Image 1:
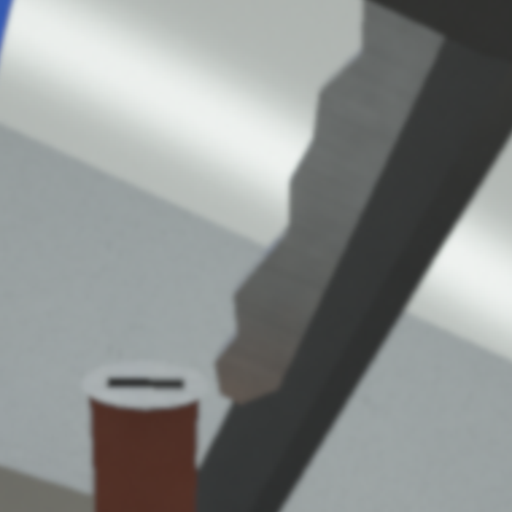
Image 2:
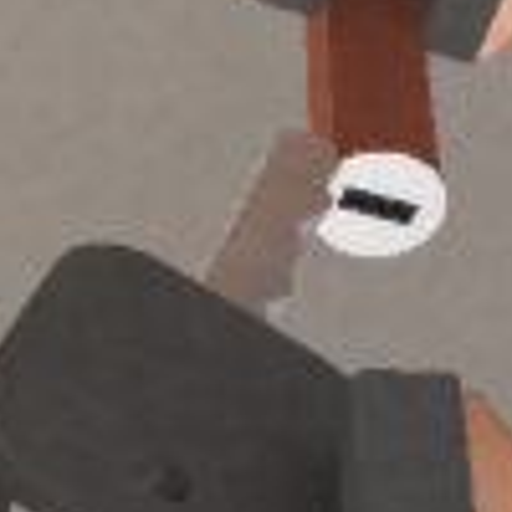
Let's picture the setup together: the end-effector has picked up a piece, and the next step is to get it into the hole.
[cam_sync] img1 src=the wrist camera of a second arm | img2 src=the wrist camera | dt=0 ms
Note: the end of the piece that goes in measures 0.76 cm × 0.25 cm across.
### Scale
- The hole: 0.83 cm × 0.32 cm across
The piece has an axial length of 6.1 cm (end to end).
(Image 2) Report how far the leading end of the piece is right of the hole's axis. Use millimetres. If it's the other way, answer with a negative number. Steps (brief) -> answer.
Tip at [315, 148], hole at [377, 205]
Gap along the axis ≈ 1.4 mm
Pushed straight in, it lands at [315, 139]
Its miss has a component of 58.4 px left
Scale that way ≈ 10.24 px/mm
Offset = 58.4 / 10.24 = 5.7 mm
Answer: -5.7
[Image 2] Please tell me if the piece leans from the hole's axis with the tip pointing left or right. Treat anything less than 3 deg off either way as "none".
right
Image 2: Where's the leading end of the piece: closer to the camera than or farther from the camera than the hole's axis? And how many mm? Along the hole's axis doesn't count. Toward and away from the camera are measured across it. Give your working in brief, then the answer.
Image 2: tip at [315, 148], hole at [377, 205]
Image 1: tip at [232, 393], hole at [145, 383]
Let g be the gap along the axis, d the offset away from image 2's camera, and s the offset to the right in image 2
s ≈ -5.7 mm
In image 2 it looks -5.9 mm out along the axis: 0.67 g + 0.74 d + 0.02 s = -5.9
In image 1 it looks -0.9 mm out along the axis: 0.94 g + 0.32 d - 0.13 s = -0.9
Solving: g = 1.3 mm, d = -9.0 mm
Answer: closer, 9.0 mm
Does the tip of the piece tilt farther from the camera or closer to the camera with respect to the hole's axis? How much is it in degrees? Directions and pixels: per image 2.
farther, 16 deg
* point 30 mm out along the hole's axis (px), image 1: [144, 42]
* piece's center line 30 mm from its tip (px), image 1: [375, 61]
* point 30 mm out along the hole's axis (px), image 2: [396, 436]
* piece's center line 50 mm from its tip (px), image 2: [176, 448]
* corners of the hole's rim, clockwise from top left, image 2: [345, 184], [421, 204], [409, 227], [333, 206]
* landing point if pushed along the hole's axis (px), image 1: [231, 406]
